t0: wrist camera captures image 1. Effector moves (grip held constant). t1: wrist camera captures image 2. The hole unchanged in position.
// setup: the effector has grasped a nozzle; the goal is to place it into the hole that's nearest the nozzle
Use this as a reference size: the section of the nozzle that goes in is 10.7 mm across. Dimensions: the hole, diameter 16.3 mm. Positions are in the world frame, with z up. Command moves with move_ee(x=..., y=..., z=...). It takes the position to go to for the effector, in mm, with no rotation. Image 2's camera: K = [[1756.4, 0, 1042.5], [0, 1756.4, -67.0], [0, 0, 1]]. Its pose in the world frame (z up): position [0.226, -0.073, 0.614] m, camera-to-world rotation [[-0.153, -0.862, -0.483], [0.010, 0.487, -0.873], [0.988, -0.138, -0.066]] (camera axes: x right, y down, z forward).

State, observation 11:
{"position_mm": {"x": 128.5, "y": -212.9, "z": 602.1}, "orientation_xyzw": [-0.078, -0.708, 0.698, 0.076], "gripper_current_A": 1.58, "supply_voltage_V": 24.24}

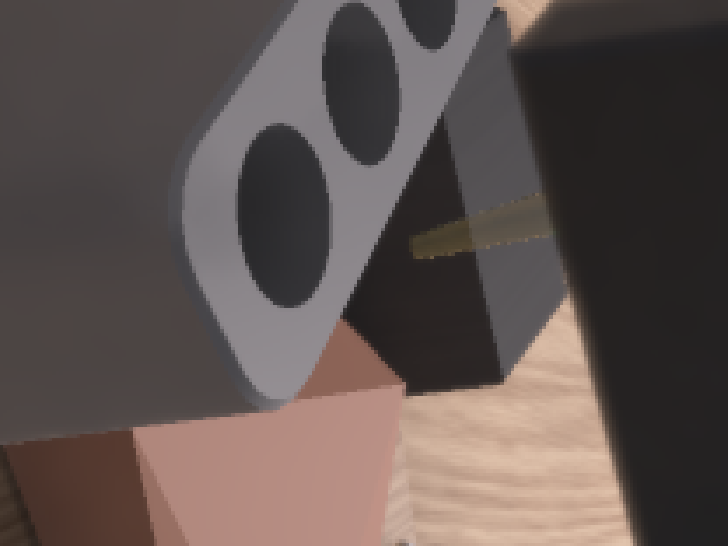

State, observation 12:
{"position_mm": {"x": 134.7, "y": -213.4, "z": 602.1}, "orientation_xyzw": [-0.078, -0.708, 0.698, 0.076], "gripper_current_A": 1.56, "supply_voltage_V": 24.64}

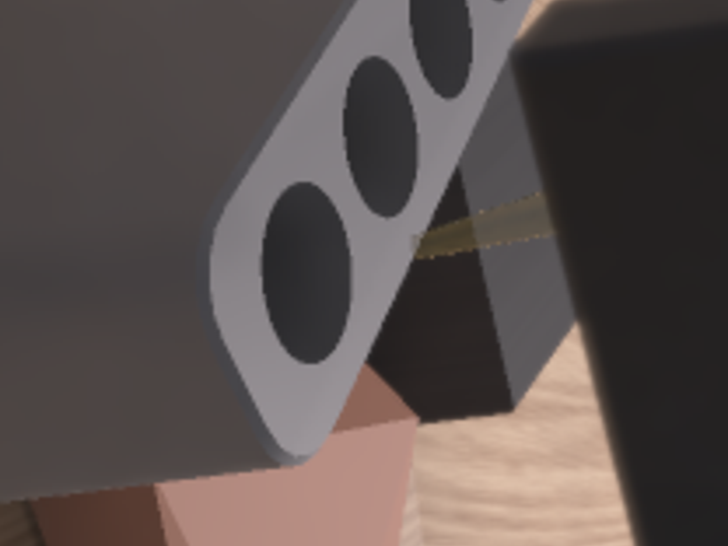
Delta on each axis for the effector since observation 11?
{"x": 6.2, "y": -0.5, "z": 0.0}
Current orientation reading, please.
[-0.078, -0.708, 0.698, 0.076]
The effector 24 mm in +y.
move_ee(x=134.7, y=-189.4, z=602.1)
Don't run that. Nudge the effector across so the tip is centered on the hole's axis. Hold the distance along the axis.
move_ee(x=134.4, y=-212.2, z=602.1)
